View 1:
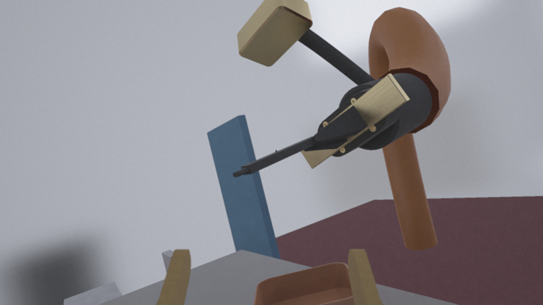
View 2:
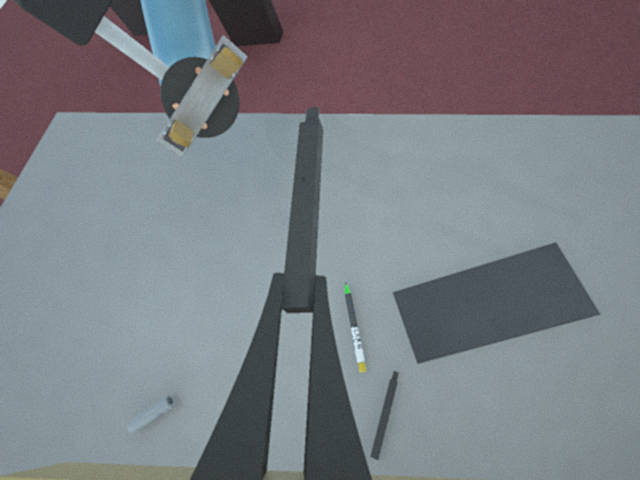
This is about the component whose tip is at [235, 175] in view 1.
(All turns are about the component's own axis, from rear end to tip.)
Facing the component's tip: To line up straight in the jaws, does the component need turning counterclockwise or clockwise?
Counterclockwise

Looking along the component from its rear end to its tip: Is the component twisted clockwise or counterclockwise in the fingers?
Counterclockwise

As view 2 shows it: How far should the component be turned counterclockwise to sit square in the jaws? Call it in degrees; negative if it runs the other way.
-21

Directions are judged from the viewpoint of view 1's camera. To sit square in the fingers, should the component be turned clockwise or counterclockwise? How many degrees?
21 degrees counterclockwise
